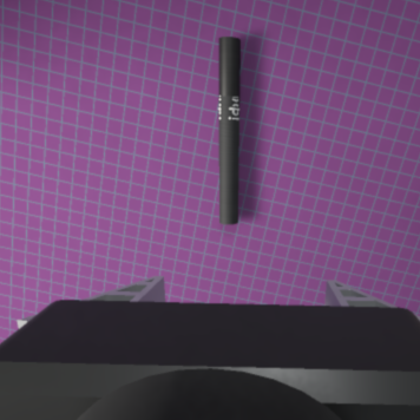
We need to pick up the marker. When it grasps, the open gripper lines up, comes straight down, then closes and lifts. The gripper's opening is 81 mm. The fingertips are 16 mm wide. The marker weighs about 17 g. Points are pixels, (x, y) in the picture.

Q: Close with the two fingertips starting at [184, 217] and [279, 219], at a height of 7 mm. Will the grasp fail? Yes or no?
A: No
